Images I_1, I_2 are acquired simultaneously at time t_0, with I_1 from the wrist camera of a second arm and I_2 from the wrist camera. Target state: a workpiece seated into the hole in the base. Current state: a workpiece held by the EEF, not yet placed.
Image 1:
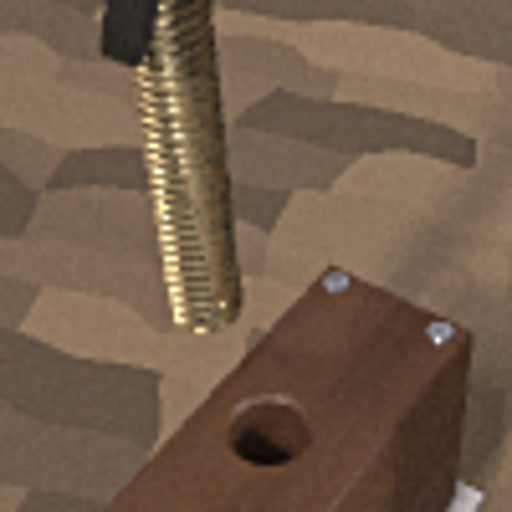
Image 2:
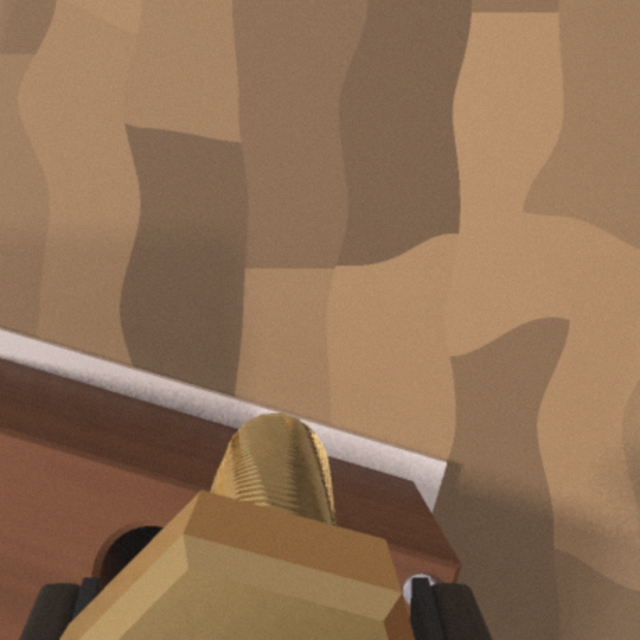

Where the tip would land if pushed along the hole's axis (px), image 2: (275, 452)
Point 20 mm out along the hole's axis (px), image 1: (264, 367)
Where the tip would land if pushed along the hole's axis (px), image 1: (210, 338)
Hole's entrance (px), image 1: (268, 429)
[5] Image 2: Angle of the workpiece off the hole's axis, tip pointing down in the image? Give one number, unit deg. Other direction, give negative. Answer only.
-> 1
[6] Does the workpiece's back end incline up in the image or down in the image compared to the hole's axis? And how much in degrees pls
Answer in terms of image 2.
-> Up, 1°
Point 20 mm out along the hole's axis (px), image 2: (135, 619)
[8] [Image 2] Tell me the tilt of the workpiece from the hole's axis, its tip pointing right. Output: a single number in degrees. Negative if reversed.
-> 1
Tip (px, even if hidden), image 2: (275, 464)
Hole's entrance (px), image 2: (150, 578)
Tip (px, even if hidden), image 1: (207, 307)
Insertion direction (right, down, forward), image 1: [-0.04, 0.59, 0.81]
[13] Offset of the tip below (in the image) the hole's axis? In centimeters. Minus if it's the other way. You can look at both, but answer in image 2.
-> -2.03
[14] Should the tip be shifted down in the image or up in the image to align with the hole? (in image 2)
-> Down
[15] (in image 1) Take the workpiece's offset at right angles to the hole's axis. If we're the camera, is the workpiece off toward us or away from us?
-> away from us
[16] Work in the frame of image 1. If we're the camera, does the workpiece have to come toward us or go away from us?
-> toward us
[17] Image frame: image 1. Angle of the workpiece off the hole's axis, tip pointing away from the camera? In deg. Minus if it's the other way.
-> 1
